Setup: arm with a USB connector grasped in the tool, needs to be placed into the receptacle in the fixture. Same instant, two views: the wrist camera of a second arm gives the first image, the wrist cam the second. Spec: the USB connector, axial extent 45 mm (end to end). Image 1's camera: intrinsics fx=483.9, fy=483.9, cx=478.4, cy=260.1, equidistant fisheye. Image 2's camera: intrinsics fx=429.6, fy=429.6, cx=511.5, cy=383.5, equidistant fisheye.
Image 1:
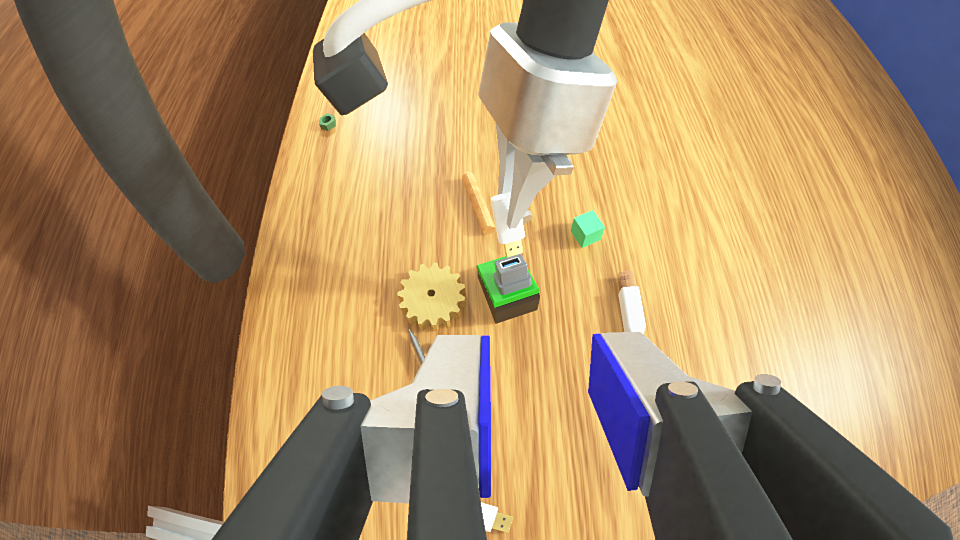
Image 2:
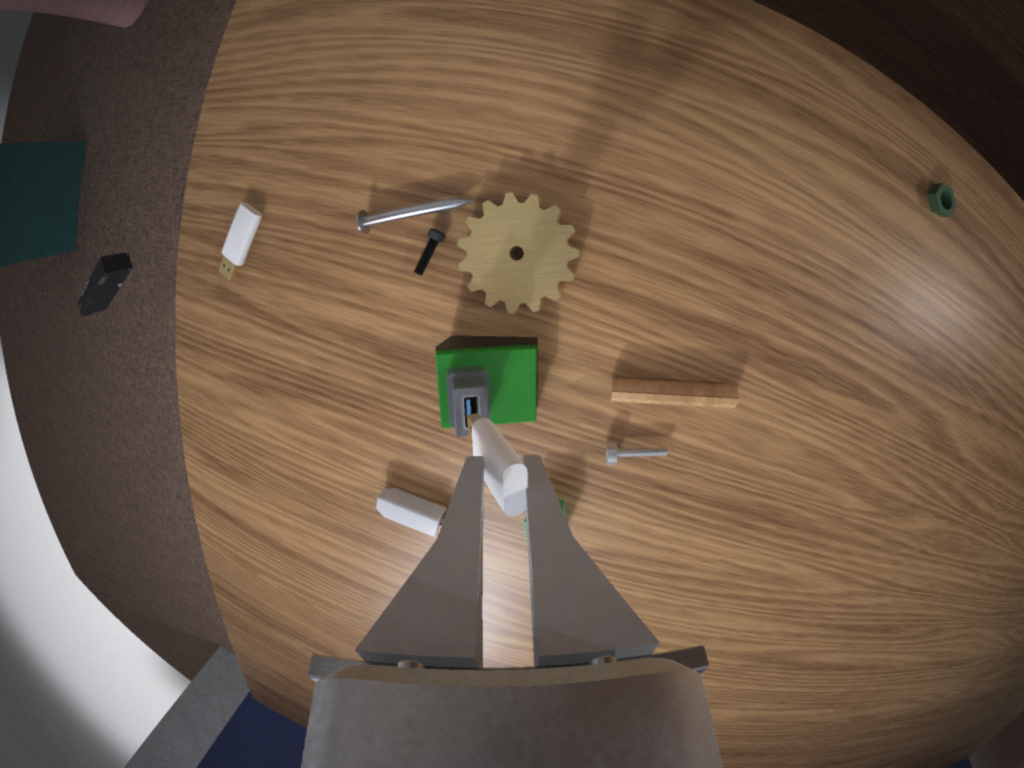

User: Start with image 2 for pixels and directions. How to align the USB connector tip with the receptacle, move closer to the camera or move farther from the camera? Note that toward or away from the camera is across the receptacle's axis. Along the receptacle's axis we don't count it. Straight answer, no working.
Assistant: closer

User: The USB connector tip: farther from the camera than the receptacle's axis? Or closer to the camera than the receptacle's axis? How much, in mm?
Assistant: 3.7 mm farther

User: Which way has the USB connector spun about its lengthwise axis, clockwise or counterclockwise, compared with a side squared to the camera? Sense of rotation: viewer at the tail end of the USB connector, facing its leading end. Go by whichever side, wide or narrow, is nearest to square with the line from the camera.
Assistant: clockwise

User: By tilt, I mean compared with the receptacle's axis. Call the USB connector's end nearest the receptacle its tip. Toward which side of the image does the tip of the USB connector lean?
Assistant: Left

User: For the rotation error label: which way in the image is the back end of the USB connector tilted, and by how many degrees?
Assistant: Right, 10°

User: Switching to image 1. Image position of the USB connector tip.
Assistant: [514, 253]

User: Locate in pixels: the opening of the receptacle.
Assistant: [510, 262]

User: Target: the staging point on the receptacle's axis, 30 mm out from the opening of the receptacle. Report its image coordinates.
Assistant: [506, 230]

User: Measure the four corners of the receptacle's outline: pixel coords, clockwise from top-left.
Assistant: [500, 263], [517, 257], [520, 262], [503, 267]

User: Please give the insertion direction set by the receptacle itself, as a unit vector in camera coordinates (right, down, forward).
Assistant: [0.13, 0.72, 0.68]

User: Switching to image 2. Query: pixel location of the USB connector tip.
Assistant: [473, 428]

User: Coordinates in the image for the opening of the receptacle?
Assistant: [471, 412]

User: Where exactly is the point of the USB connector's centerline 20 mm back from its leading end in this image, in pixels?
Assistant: [489, 452]

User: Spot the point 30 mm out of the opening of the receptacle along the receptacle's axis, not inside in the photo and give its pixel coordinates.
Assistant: [478, 447]

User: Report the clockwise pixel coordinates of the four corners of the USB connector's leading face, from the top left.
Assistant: [467, 414], [478, 412], [480, 441], [468, 443]

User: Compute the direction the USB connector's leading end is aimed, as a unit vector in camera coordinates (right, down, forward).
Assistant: [-0.34, -0.30, 0.89]

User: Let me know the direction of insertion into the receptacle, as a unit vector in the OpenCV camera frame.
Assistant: [-0.16, -0.32, 0.93]

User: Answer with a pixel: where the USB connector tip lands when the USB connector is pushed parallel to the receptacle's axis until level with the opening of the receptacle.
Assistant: [472, 421]

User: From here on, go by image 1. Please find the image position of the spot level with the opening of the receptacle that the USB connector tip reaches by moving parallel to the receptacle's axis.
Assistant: [515, 261]

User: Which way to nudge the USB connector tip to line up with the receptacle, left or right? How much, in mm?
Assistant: 3.5 mm left

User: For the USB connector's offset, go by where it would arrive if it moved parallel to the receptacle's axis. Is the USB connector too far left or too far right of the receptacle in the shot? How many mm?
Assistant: Right, 3.5 mm
